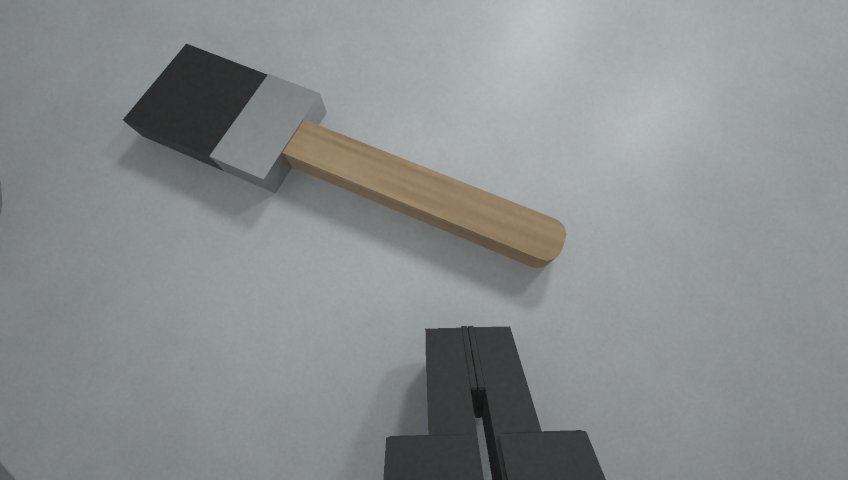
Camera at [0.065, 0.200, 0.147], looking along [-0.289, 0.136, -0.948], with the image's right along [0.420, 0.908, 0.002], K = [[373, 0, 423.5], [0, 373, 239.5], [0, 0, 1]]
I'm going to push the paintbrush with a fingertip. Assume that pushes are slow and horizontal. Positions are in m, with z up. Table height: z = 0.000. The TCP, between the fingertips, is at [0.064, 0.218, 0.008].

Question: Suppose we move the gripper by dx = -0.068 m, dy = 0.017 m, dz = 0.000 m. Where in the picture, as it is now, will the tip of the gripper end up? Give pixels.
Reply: [428, 170]

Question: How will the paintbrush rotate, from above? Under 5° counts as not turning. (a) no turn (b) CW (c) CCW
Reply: c

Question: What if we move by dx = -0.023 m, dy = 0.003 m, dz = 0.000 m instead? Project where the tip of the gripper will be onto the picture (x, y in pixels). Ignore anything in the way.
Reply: [445, 279]

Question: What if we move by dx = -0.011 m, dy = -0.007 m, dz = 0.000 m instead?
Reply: [435, 319]
